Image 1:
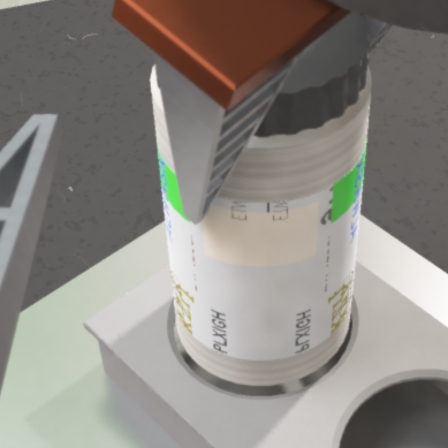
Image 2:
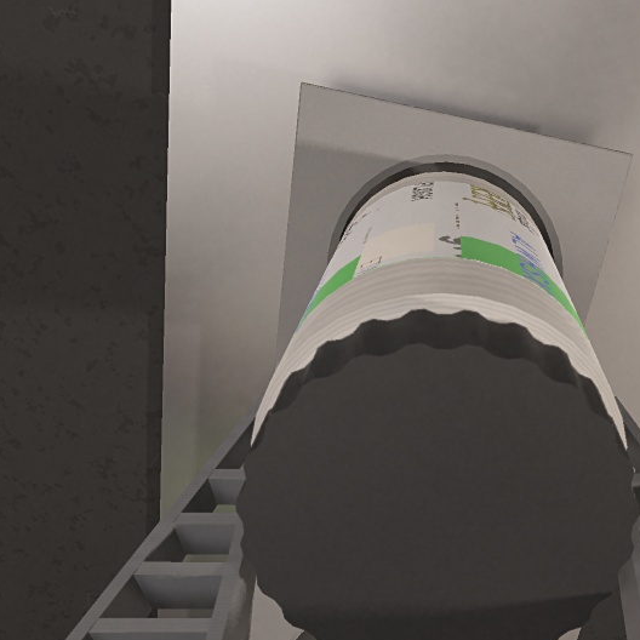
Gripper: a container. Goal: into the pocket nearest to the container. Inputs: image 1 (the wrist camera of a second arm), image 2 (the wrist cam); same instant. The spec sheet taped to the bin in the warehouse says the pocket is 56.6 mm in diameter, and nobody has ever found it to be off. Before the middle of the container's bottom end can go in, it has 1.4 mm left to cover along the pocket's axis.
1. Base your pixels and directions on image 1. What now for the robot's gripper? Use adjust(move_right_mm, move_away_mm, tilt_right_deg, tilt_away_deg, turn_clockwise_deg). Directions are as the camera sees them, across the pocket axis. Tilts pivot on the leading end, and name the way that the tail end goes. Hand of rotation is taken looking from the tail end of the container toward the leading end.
adjust(0.0, 0.7, 0, 0, 0)
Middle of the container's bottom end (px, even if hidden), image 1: (263, 316)
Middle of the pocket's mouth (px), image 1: (263, 317)
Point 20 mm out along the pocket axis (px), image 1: (263, 275)
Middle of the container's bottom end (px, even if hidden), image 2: (443, 280)
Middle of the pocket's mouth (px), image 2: (445, 277)
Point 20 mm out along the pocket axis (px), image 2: (445, 302)
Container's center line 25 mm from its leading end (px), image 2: (443, 313)
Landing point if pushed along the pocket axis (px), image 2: (443, 278)
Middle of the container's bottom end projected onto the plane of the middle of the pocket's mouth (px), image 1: (263, 318)
